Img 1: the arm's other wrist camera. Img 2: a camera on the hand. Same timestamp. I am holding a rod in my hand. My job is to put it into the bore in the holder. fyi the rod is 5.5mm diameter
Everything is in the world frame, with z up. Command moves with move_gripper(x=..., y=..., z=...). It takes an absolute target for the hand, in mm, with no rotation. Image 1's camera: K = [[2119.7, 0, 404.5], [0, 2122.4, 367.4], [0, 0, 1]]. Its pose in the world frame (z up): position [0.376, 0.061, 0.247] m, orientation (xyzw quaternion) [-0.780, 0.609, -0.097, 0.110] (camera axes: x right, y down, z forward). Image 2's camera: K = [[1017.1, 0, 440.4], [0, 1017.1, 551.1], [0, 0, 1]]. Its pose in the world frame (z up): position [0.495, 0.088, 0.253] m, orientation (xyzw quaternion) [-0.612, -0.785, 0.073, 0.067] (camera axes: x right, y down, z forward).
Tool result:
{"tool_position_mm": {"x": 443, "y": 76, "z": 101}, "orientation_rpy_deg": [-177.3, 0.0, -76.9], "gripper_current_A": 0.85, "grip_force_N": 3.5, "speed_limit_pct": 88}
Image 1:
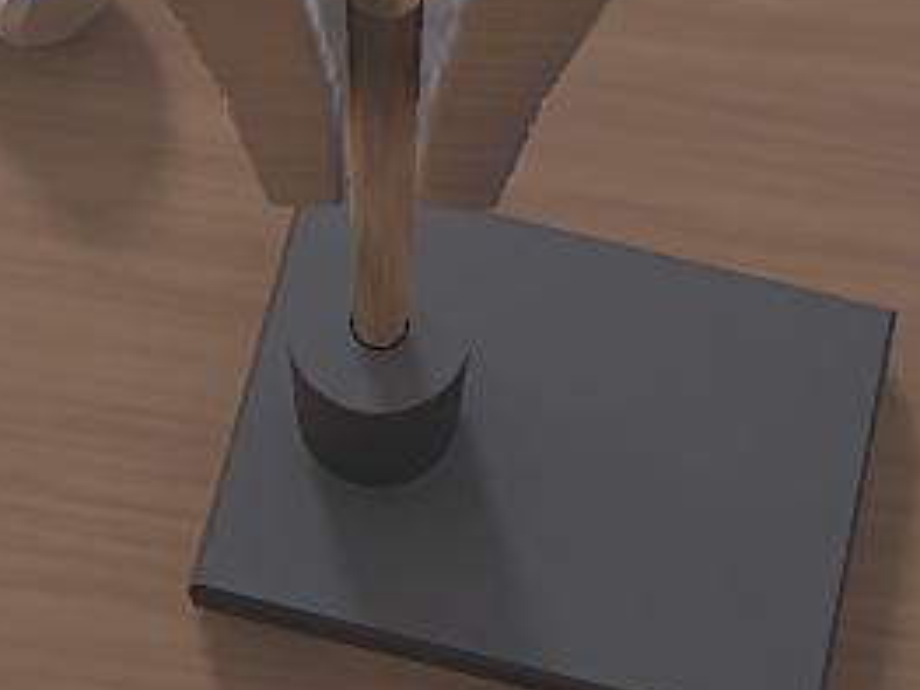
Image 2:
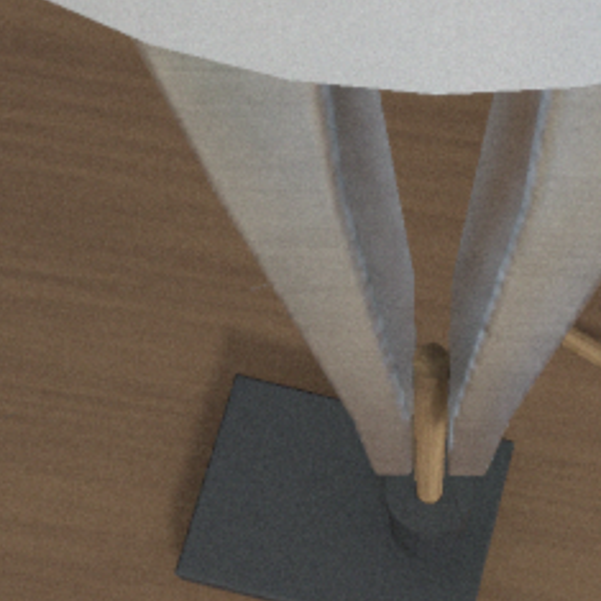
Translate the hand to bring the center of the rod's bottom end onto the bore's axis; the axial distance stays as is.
move_gripper(x=443, y=76, z=101)
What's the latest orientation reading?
[-177.3, 0.0, -76.9]
